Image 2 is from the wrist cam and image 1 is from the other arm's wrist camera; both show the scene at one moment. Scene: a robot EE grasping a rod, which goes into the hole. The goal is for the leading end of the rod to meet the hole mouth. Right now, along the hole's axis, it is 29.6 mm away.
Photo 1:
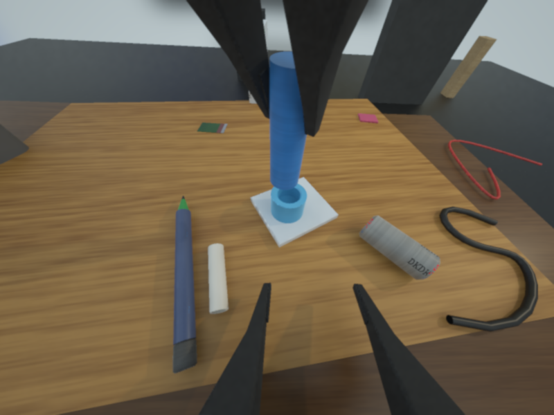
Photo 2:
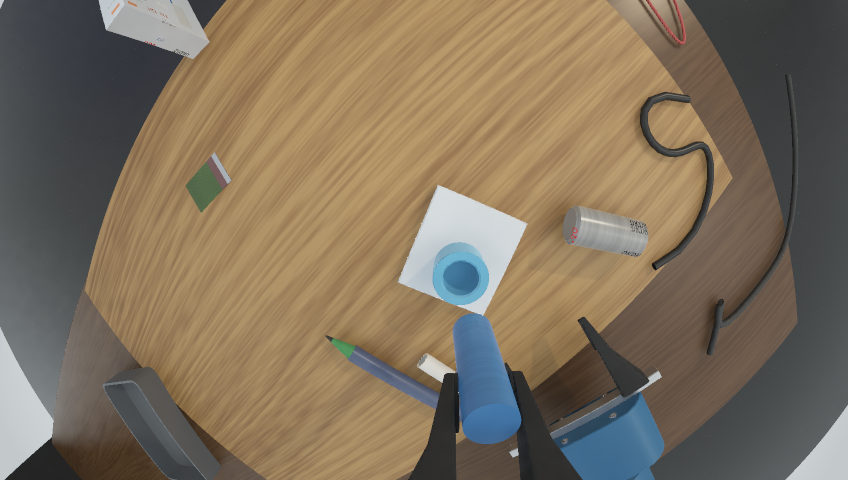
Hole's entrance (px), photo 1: [289, 193]
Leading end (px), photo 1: [284, 179]
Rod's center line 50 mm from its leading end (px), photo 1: [291, 93]
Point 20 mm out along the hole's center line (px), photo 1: [291, 175]
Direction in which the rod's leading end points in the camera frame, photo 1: [-0.04, 0.57, 0.82]
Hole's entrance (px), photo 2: [461, 279]
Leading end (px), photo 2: [472, 330]
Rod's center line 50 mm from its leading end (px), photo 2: [487, 402]
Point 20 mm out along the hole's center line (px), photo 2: [463, 293]
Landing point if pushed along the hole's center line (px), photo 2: [467, 305]
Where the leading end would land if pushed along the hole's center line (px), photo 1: [281, 207]
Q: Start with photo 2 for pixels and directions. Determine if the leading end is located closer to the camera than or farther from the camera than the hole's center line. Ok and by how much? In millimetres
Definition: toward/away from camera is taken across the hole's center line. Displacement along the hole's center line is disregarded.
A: Farther, 15.6 mm
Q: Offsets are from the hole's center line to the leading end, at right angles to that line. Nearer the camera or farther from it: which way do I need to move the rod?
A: Nearer the camera.
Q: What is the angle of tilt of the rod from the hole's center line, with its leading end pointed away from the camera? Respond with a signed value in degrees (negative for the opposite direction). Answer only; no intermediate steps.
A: -2
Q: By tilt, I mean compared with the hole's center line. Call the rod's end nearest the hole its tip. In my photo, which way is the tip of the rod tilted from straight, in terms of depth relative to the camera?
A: Toward the camera
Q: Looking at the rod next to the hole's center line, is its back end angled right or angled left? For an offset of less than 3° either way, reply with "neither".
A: neither
